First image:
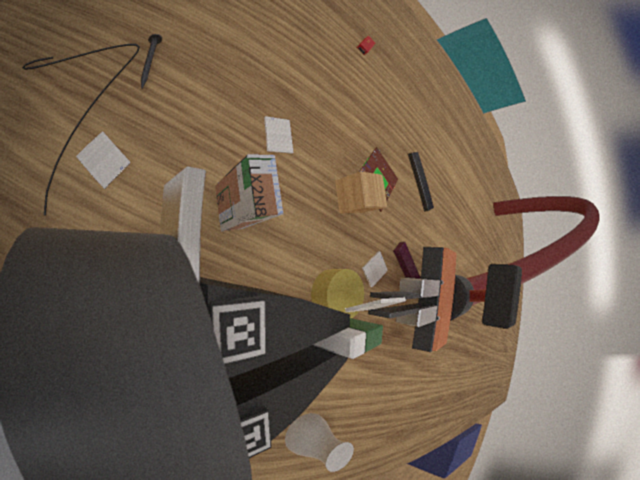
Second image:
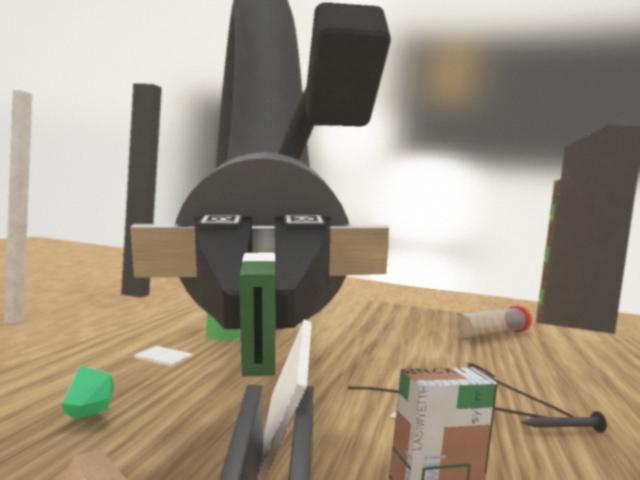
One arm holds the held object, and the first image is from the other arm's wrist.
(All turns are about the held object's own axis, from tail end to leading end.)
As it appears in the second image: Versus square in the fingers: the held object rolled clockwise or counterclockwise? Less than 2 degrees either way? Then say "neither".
Clockwise
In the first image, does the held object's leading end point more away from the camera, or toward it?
Toward
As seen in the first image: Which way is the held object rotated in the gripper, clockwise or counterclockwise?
Counterclockwise
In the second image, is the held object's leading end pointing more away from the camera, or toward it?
Away
